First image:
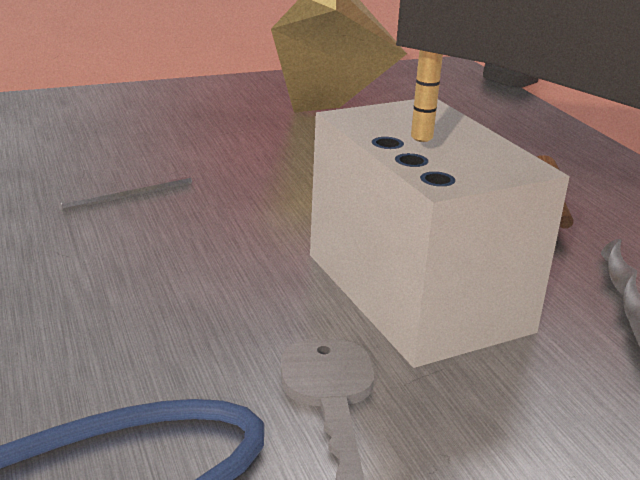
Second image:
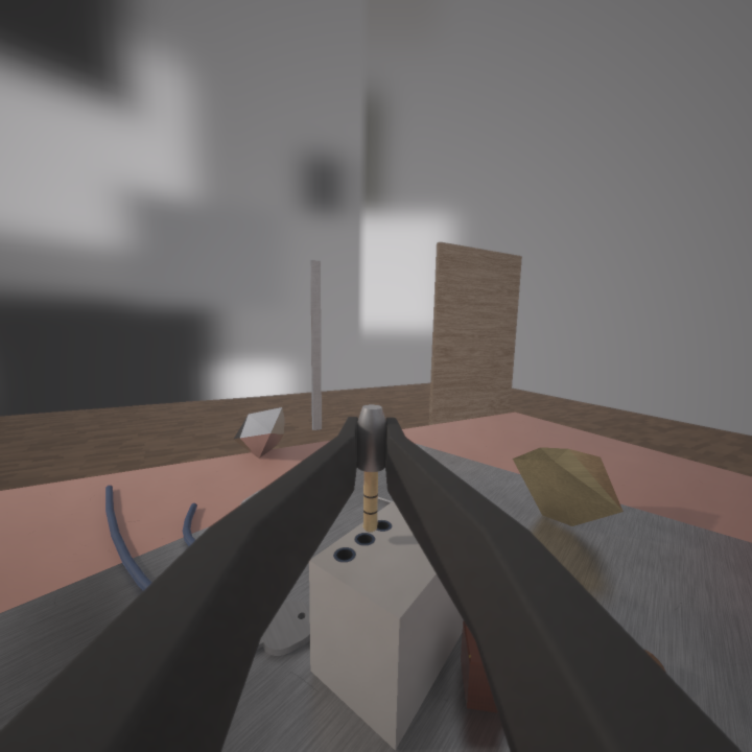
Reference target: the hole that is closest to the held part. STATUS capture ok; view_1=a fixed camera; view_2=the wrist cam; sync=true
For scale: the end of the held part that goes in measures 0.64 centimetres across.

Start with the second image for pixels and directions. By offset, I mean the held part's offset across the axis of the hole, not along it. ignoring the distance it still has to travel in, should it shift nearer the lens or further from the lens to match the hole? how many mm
further from the lens, 1.6 mm

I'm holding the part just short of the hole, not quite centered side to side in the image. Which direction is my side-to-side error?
Rightward.
